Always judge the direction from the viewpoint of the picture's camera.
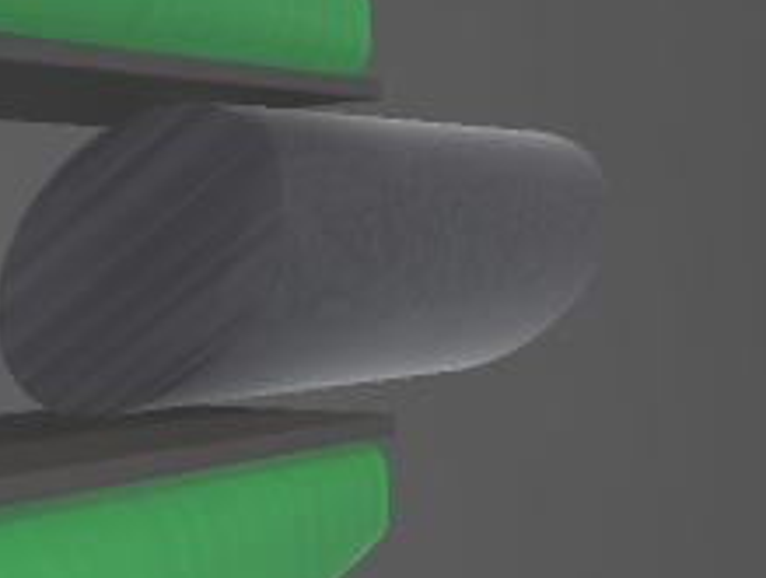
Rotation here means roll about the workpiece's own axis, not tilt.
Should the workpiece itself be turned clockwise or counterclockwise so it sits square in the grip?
clockwise
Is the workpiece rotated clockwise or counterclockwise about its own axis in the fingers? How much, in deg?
30.1° counterclockwise
